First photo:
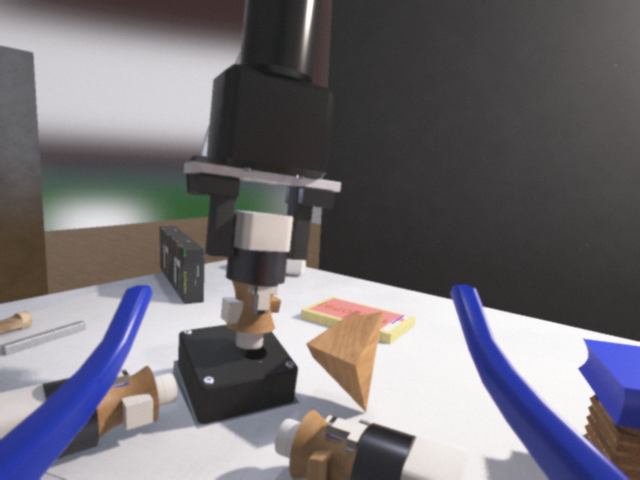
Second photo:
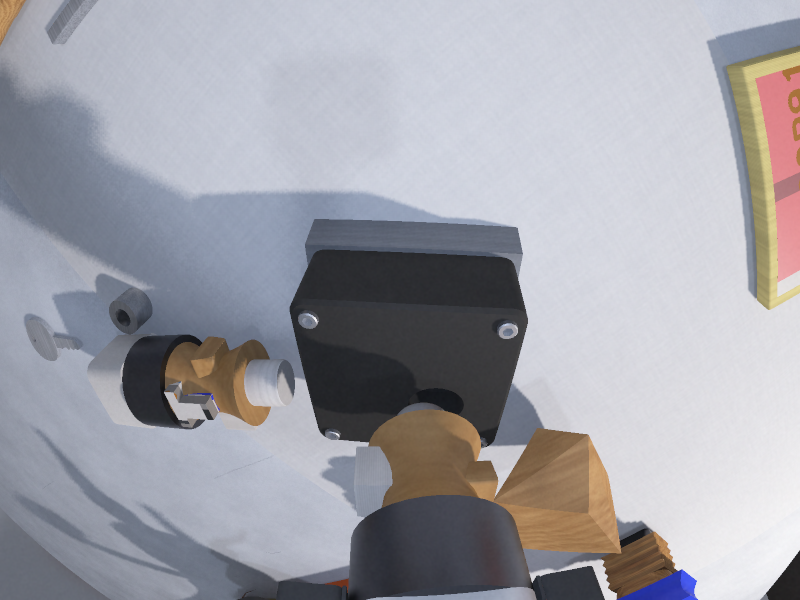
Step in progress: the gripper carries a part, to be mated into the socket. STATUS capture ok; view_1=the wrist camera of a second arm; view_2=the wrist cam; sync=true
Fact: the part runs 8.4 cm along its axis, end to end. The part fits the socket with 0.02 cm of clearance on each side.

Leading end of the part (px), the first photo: (249, 344)
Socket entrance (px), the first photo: (254, 352)
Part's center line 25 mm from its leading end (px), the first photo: (252, 306)
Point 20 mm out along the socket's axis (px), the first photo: (256, 325)
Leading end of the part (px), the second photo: (421, 422)
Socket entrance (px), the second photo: (435, 405)
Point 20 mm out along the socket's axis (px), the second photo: (434, 461)
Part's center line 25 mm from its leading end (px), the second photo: (428, 486)
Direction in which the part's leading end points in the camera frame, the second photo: [-0.05, -0.40, 0.92]
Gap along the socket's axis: 6.5 mm
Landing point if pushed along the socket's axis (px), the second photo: (422, 405)
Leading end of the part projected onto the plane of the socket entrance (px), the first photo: (248, 353)
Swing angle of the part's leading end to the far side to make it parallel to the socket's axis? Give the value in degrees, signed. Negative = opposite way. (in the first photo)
14.9
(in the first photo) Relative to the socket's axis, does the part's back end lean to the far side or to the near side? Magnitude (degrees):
14.9 degrees to the far side
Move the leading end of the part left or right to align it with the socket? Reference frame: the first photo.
Right
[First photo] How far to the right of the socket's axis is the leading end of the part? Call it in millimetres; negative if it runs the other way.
-3.6
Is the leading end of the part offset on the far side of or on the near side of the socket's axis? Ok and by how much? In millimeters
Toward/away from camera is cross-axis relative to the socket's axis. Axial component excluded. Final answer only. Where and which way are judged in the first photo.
2.0 mm to the near side
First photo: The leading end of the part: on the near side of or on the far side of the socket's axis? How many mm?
2.0 mm to the near side
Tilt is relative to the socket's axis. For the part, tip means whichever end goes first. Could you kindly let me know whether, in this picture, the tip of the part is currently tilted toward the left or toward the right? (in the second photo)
The tip is tilted toward the left.
